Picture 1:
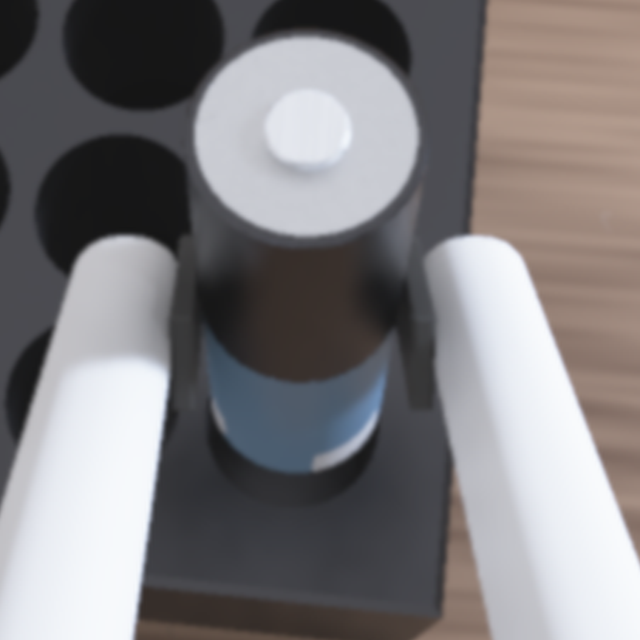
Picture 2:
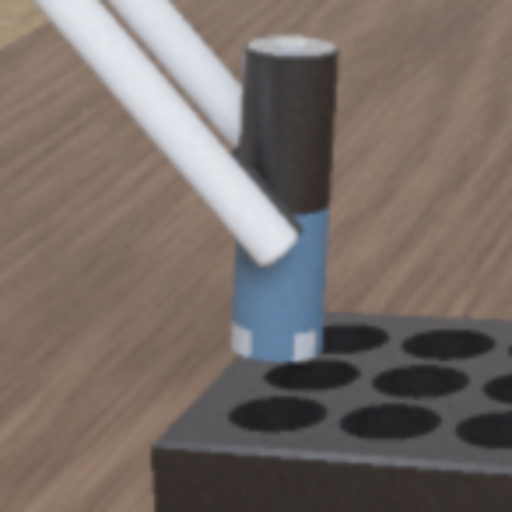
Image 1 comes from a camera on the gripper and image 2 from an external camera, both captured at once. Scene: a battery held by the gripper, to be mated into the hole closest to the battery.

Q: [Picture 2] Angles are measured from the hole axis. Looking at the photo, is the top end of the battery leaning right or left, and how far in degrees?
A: Right, 6°

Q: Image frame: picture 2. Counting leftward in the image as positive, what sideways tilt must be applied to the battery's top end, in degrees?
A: 6°
